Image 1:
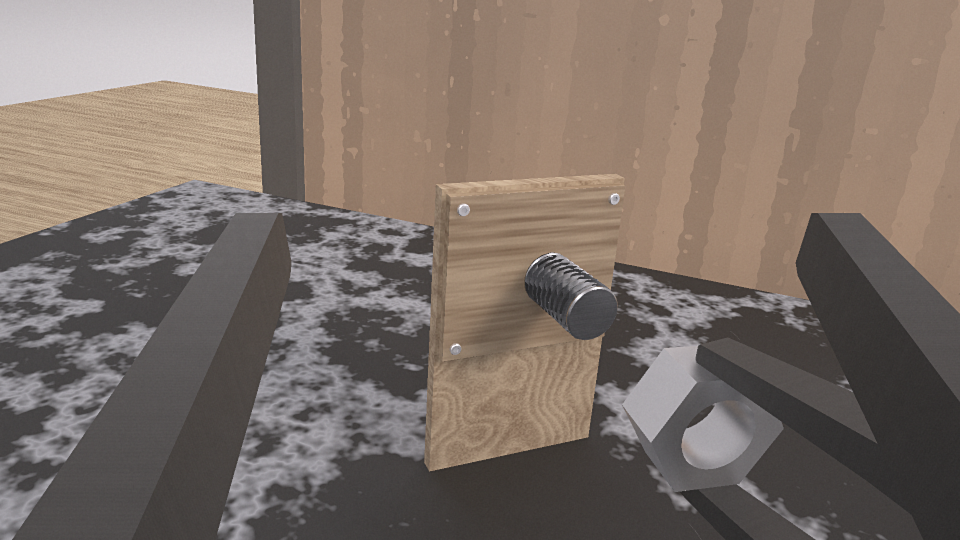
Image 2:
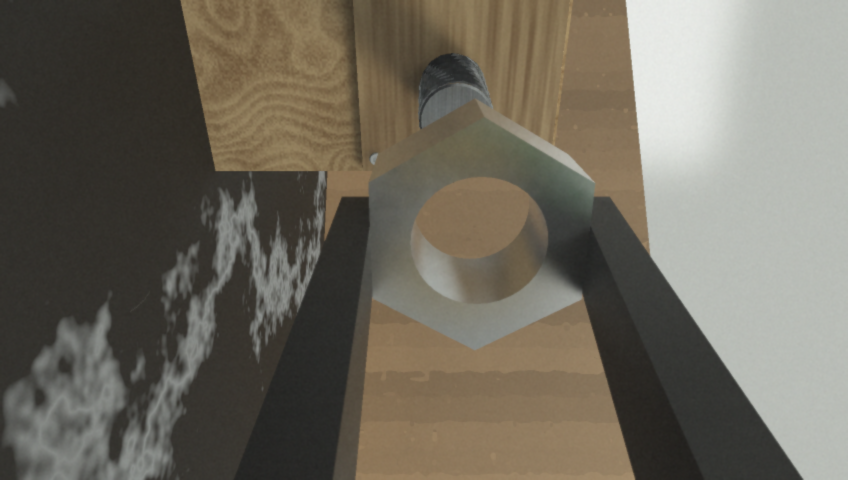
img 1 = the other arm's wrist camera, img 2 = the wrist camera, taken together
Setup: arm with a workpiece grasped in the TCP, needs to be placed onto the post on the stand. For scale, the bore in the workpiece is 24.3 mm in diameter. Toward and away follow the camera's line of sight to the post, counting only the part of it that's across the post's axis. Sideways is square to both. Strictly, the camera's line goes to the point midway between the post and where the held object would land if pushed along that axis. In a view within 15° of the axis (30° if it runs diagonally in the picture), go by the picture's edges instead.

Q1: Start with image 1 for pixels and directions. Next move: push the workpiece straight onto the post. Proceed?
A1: Not yet. Tilt the workpiece's tail end 6° toward the top of the picture and 7° away from the viewer, pivoting on its leading end. Shift the workpiece 2.3 mm toward the top of the picture and 2.8 mm away from the viewer. Then push it straight on.
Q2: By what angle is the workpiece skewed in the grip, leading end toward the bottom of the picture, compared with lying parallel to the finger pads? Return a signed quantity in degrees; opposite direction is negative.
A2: 0
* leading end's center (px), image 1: (685, 398)
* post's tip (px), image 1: (593, 314)
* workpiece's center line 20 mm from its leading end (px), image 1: (718, 434)
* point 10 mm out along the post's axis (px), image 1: (607, 325)
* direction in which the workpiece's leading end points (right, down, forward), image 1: [-0.25, -0.39, 0.89]
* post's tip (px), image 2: (456, 121)
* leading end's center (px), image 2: (471, 205)
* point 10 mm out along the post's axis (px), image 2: (458, 132)
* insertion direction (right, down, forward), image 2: [0.00, -0.52, 0.85]
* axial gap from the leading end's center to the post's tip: 62.3 mm
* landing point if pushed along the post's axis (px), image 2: (457, 109)
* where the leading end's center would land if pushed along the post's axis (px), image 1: (585, 315)
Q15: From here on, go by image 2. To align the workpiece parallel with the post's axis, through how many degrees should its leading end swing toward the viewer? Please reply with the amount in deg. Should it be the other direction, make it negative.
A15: 9
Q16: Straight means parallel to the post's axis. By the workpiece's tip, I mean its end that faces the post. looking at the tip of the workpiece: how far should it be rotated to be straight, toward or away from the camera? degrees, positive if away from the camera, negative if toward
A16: -9°
